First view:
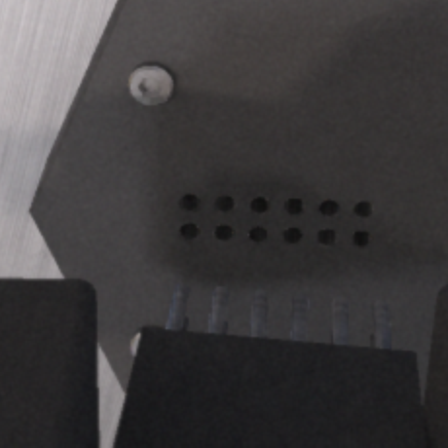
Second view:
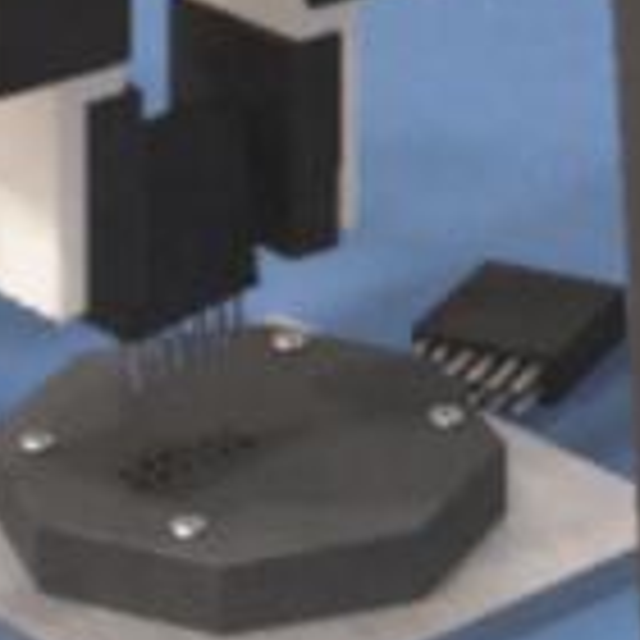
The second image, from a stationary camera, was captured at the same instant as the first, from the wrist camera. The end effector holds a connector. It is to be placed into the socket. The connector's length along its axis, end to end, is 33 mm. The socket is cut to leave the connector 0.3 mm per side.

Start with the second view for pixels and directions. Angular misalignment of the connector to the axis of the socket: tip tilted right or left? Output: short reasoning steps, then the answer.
Tip at x=181, y=360
30 mm back along its center line: x=160, y=153
If it were straight, that would be at x=172, y=148
The difference has a component of 12.5 px left
At about 7.83 px/mm, that's 12.5 / 7.83 = 1.6 mm
Its rear end leans asin(1.6 / 30) = 3° that way, so its tip points right
Answer: right

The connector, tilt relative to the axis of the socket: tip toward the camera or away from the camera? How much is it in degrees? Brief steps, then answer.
Tip at x=181, y=360
30 mm back along its center line: x=160, y=153
If it were straight, that would be at x=172, y=148
The difference has a component of 3.7 px toward the camera
At about 3.16 px/mm, that's 3.7 / 3.16 = 1.2 mm
Its rear end leans asin(1.2 / 30) = 2° that way, so its tip points away from the camera
Answer: away, 2°
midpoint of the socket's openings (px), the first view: x=276, y=221
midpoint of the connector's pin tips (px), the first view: x=279, y=313
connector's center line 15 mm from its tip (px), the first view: x=270, y=444
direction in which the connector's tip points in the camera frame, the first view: [0.10, -0.36, 0.93]
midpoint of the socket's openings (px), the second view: x=186, y=458
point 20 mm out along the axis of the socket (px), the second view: x=180, y=320
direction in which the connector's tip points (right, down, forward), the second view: [0.12, 0.92, 0.36]
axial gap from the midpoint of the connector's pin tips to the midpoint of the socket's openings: 14.2 mm
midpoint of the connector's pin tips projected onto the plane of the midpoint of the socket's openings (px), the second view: x=185, y=457
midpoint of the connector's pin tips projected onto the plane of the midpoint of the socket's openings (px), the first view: x=276, y=220
